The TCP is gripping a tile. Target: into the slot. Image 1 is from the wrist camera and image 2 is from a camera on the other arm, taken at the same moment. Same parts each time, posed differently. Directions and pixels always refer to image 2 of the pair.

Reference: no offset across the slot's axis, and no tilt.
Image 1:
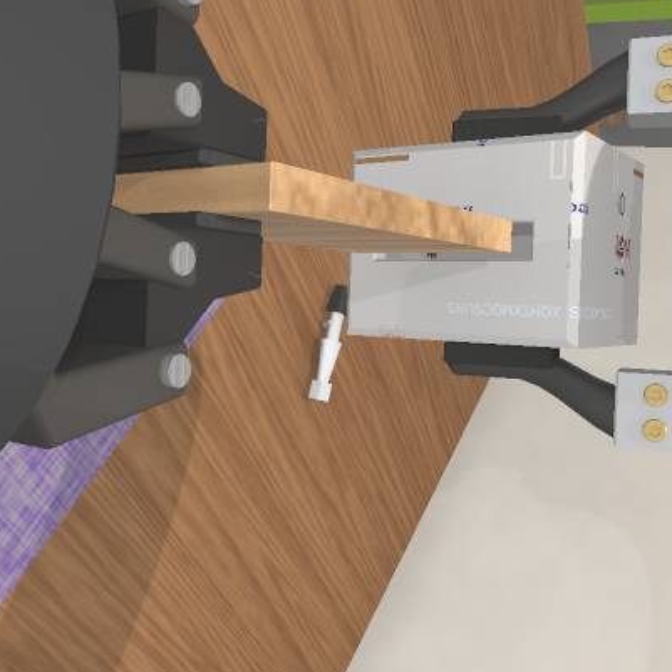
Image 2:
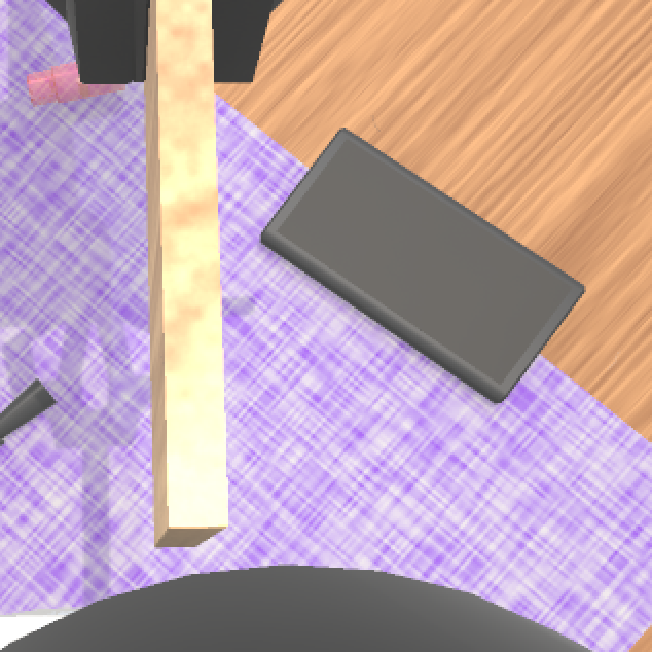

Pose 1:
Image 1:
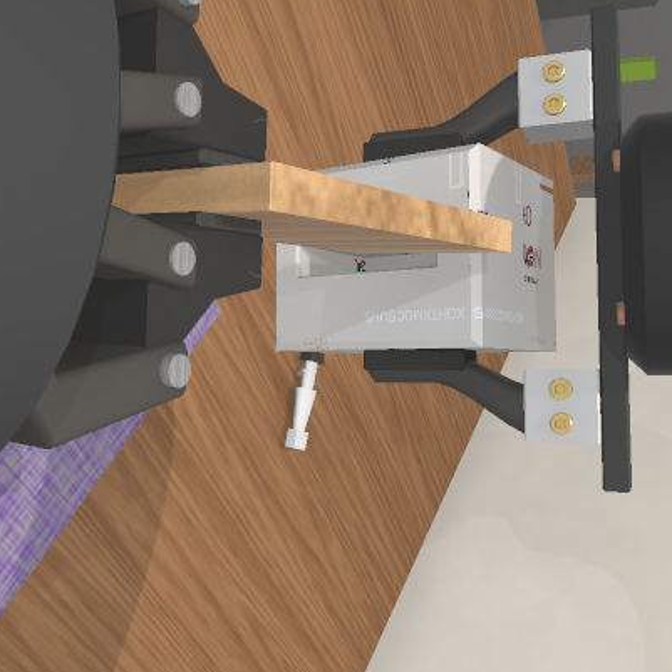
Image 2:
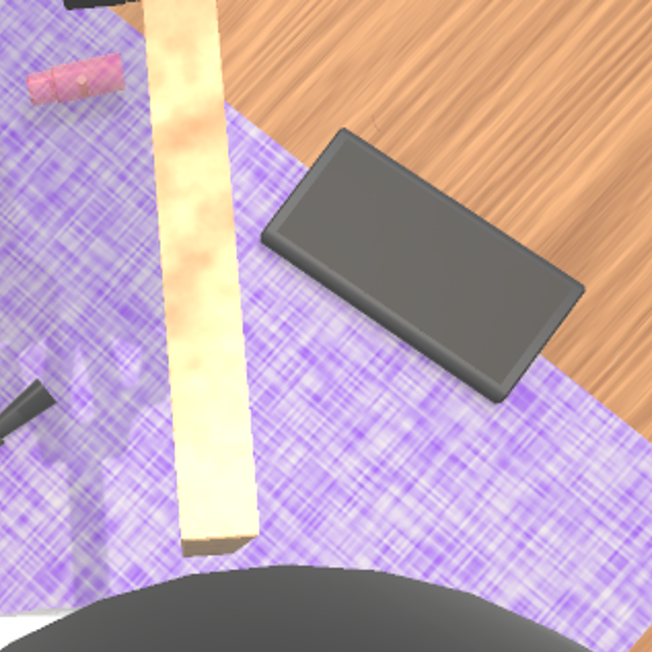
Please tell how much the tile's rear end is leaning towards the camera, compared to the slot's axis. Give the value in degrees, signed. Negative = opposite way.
0
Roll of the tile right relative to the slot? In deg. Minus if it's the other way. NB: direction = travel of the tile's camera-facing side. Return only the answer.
-4
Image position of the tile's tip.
(212, 549)
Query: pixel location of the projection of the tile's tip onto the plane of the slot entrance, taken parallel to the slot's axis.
(214, 611)

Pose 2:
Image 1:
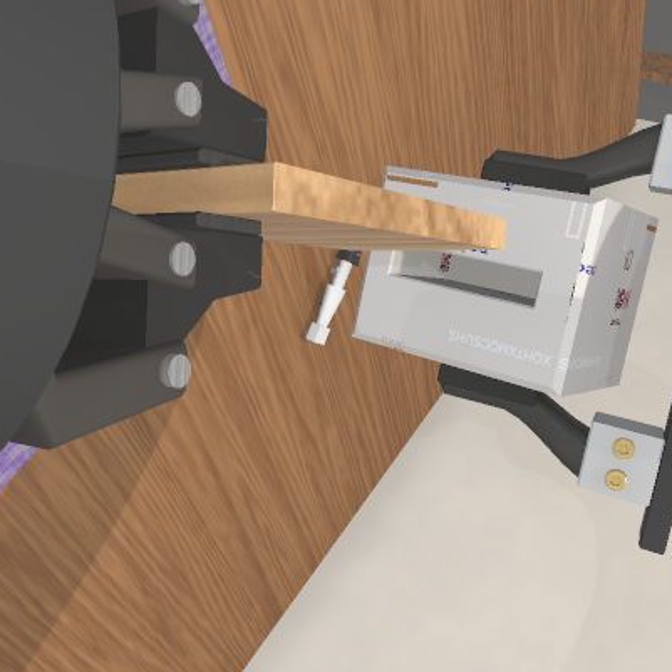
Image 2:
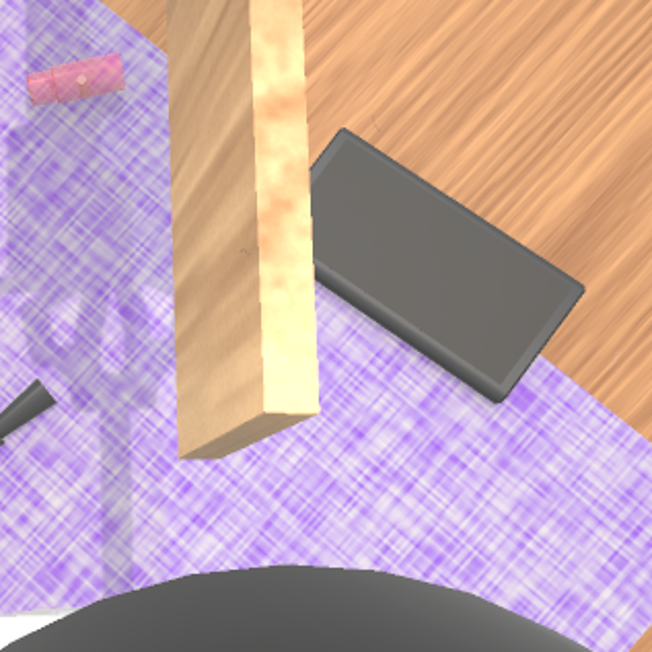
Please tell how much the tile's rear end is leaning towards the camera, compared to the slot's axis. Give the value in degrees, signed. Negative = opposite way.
1
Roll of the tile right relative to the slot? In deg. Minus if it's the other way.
11
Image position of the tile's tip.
(238, 440)
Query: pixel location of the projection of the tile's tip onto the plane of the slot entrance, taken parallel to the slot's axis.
(243, 607)

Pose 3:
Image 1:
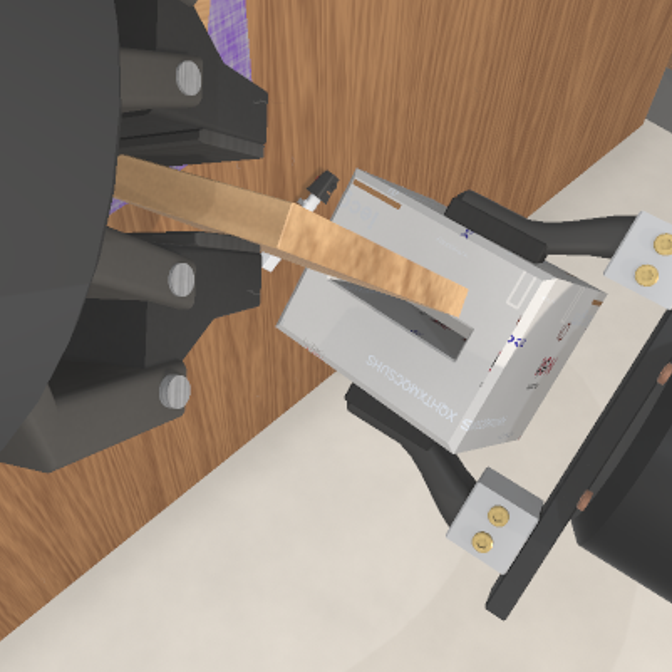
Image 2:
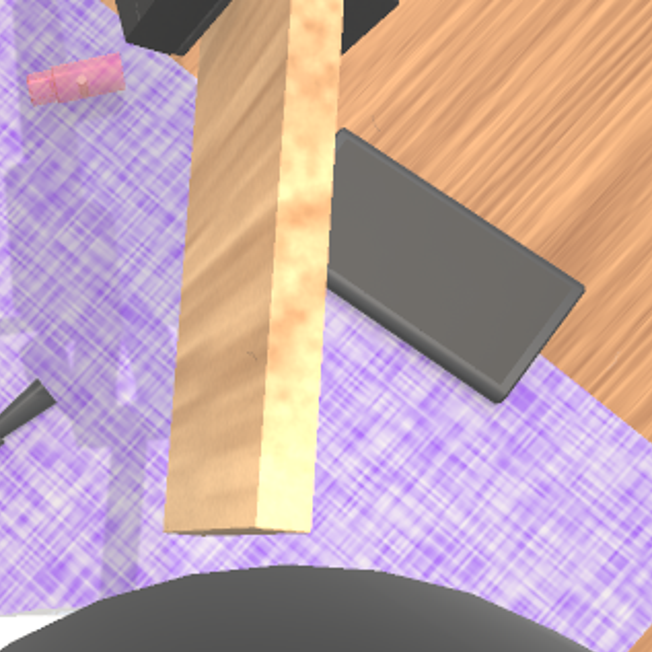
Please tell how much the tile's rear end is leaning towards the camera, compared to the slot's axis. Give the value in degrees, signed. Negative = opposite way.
2
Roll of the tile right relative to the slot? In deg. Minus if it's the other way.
13
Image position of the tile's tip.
(225, 533)
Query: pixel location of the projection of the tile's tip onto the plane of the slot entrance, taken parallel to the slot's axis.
(227, 607)
